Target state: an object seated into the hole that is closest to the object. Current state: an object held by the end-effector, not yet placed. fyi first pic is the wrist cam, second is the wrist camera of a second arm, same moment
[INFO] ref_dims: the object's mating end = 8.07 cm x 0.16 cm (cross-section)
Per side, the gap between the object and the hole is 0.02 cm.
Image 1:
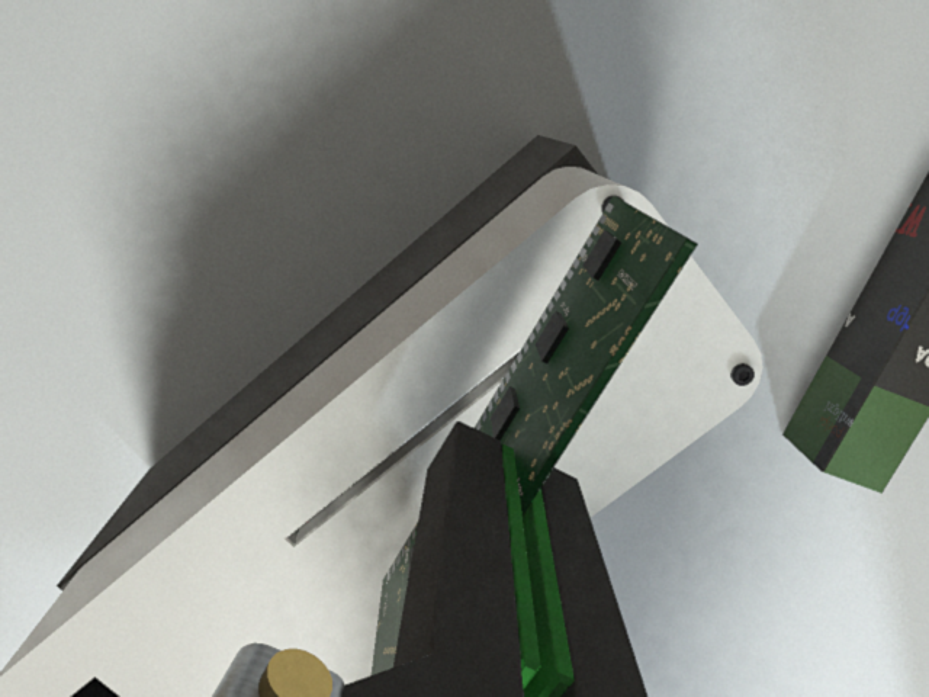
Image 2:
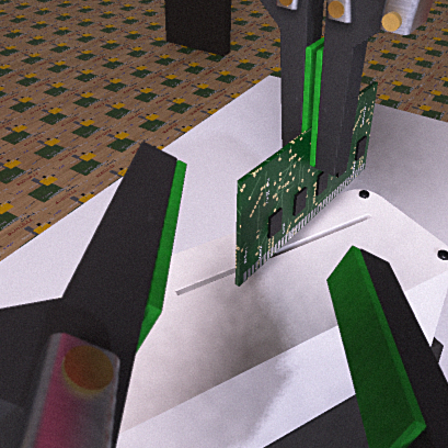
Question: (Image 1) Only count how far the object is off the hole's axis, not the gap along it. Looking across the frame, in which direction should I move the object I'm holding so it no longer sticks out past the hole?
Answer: To the left.
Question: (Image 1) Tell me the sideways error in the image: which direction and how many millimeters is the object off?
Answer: Right, 8.4 mm
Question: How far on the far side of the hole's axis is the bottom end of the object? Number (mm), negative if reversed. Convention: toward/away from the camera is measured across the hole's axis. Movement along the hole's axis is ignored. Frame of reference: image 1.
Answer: -5.5
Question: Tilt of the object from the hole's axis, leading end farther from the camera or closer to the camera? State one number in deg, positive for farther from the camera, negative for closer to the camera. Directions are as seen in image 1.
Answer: -0.6
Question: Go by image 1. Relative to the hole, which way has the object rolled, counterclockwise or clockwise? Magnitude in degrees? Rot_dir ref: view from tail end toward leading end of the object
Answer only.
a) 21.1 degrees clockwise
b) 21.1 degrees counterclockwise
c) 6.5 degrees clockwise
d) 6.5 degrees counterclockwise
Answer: b
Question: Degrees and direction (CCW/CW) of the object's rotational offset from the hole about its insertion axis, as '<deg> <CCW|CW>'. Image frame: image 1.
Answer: 21.1 CCW
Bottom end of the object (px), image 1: (492, 404)
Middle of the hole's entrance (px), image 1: (446, 416)
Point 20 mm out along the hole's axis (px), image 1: (448, 465)
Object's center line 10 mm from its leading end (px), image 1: (496, 429)
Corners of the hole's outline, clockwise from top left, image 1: (291, 534), (609, 279), (616, 288), (299, 540)
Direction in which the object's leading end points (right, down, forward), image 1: [-0.03, -0.32, 0.95]
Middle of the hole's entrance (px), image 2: (282, 250)
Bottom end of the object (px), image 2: (308, 219)
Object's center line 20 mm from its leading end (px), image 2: (313, 171)
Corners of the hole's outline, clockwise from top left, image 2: (179, 288), (365, 214), (369, 217), (182, 292)
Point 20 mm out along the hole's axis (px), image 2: (286, 203)
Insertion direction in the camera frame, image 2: [-0.02, 0.87, 0.49]
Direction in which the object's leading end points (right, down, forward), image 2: [-0.01, 0.87, 0.50]
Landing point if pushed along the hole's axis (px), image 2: (306, 241)
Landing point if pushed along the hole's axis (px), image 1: (488, 384)
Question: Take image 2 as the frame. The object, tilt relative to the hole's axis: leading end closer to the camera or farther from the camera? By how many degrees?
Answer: Farther, 0.7 degrees
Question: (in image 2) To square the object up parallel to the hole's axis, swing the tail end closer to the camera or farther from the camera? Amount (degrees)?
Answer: Farther, 0.7 degrees
